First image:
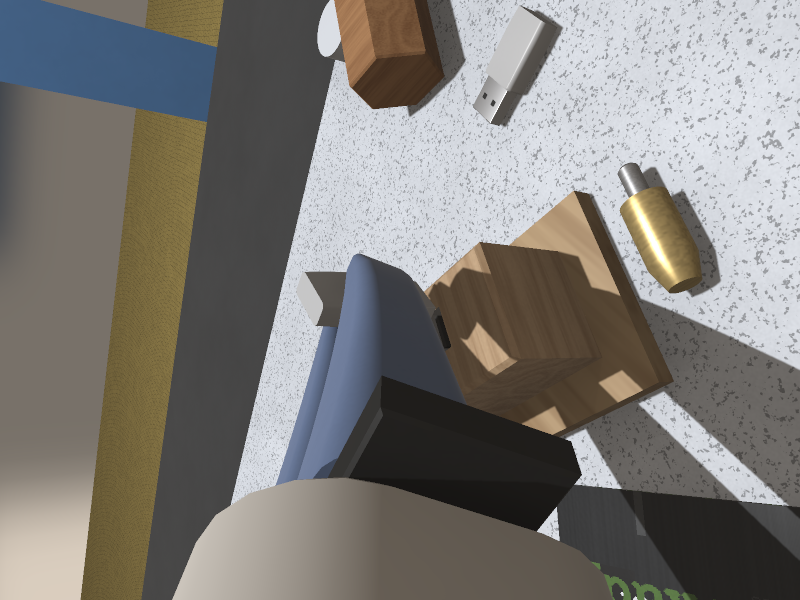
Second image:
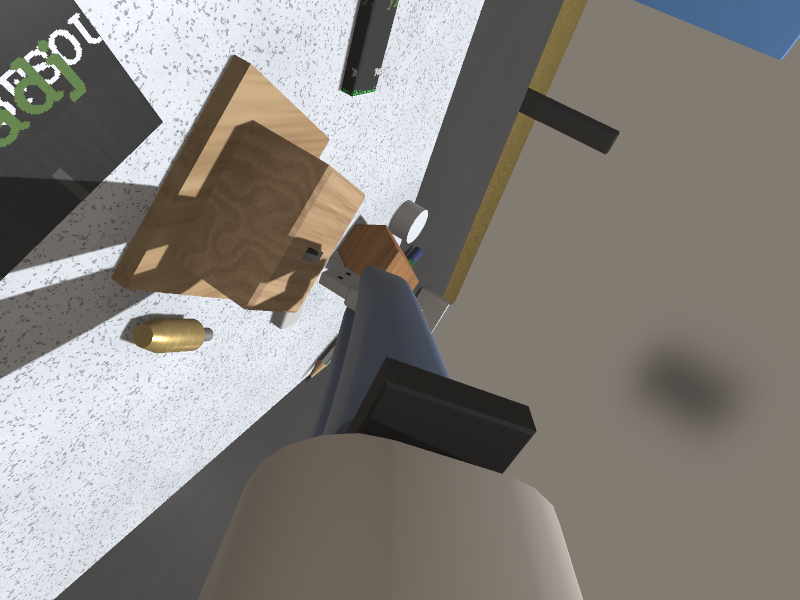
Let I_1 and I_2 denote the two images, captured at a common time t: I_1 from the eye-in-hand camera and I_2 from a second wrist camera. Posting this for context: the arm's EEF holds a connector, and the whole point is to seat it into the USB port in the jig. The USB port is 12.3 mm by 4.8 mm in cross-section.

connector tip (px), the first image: (423,300)
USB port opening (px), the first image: (440,330)
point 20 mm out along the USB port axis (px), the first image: (379,329)
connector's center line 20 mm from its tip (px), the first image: (360,299)
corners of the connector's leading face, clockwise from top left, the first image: (416,280), (436,307), (430,320), (410,293)
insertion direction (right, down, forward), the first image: [0.82, 0.04, 0.58]
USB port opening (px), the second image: (312,255)
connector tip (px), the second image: (329,273)
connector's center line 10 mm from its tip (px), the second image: (352,287)
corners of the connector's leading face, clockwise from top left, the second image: (321,271), (340,264), (337,274), (318,282)
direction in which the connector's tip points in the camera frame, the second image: [-0.83, -0.50, 0.25]
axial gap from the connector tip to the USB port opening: 5.3 mm
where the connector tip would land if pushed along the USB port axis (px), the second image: (317,265)
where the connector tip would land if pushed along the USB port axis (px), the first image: (438,301)

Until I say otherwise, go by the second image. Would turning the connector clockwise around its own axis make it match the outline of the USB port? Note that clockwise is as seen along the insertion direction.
yes

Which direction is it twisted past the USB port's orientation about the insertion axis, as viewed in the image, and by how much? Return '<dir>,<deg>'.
counterclockwise,23

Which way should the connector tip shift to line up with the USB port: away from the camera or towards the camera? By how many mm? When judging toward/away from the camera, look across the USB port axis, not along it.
7.9 mm towards

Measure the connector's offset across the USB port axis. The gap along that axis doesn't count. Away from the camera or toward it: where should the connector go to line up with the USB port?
Toward it

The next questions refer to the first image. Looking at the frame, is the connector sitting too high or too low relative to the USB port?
Too high

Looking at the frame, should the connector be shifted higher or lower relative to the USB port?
Lower
